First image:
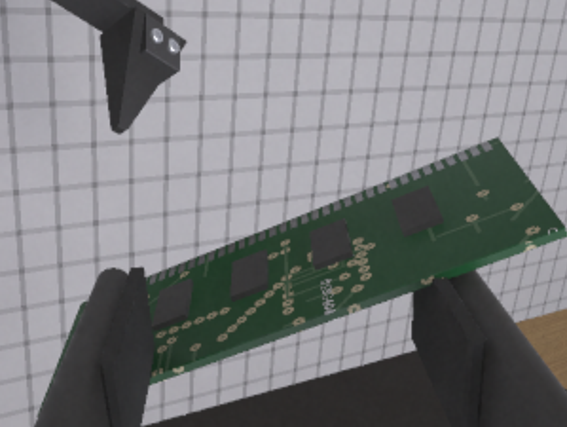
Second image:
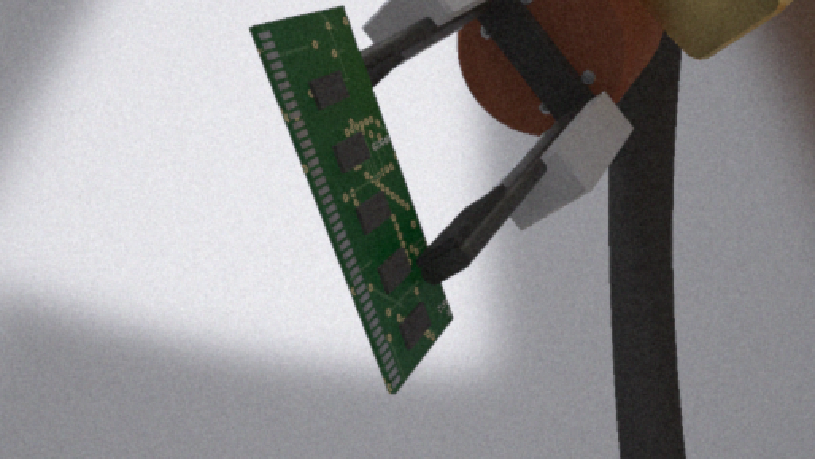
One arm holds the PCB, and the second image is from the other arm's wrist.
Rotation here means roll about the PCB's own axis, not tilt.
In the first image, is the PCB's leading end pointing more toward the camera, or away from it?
Away
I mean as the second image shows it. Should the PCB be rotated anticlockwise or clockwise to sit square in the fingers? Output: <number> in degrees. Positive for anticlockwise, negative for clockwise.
+21
